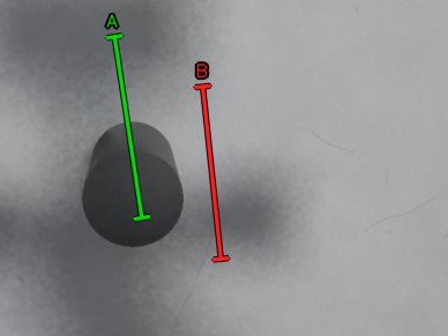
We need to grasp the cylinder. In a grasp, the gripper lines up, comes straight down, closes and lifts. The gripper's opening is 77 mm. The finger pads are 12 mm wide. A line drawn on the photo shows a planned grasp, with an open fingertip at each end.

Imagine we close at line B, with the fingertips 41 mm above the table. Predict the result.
The fingers miss it, and close on air.
